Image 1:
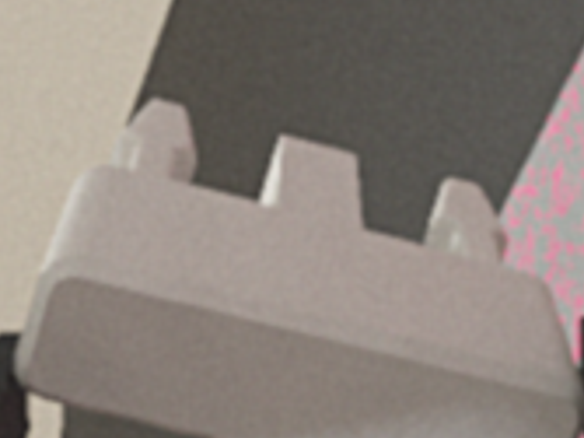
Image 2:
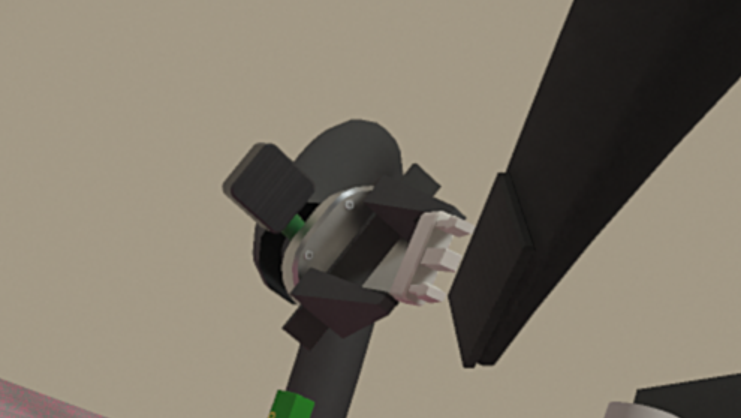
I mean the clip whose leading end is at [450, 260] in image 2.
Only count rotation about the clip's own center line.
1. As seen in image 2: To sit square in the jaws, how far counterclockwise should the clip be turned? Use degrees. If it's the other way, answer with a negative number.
-17

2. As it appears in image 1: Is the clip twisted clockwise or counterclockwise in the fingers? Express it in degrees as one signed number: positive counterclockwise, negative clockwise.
-17

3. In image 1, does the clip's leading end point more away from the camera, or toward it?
Away

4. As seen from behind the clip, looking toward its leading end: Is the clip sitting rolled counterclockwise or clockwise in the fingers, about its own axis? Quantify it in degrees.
Clockwise, 17°

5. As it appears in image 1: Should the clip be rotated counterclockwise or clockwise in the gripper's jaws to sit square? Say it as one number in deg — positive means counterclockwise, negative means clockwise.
17
